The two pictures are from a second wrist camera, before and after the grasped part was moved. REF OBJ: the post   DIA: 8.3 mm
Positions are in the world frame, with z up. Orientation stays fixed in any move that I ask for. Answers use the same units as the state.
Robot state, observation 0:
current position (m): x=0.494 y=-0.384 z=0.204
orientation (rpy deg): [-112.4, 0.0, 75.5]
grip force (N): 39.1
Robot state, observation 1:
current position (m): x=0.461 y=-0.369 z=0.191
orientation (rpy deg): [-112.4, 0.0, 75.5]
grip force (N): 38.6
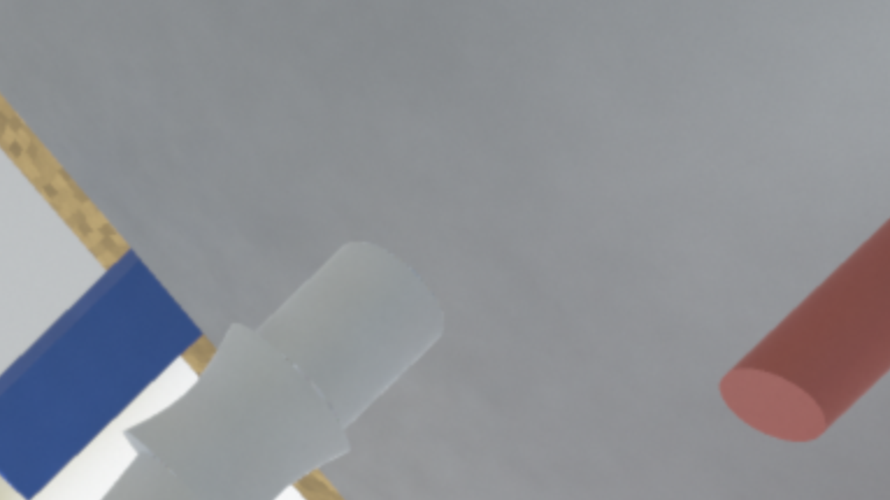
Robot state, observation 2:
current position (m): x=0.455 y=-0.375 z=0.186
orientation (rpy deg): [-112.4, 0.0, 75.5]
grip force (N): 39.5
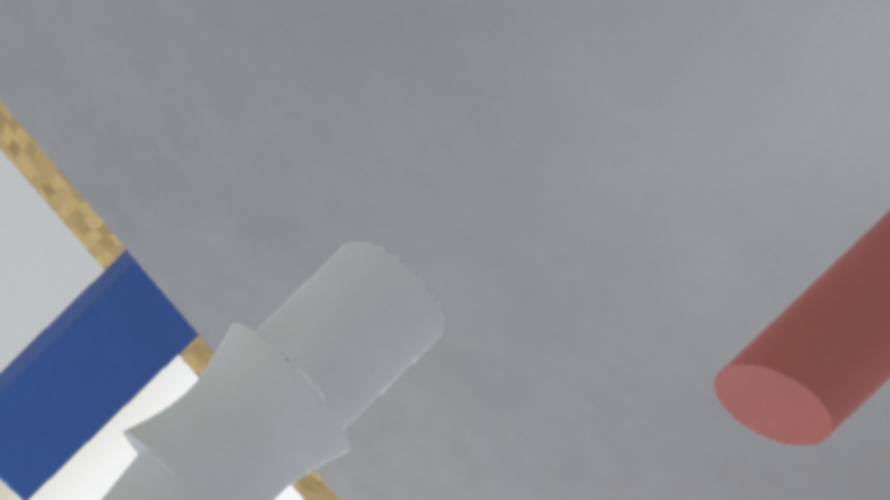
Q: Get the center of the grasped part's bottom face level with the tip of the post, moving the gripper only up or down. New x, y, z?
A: x=0.455 y=-0.375 z=0.181
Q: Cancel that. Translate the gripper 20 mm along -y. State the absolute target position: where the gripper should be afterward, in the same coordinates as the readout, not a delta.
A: x=0.455 y=-0.395 z=0.186
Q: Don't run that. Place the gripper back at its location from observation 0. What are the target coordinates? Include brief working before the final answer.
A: Now at x=0.455 y=-0.375 z=0.186
Move by x=0.039 y=-0.009 z=0.018
x: 0.455 + 0.039 = 0.494
y: -0.375 - 0.009 = -0.384
z: 0.186 + 0.018 = 0.204
Answer: x=0.494 y=-0.384 z=0.204
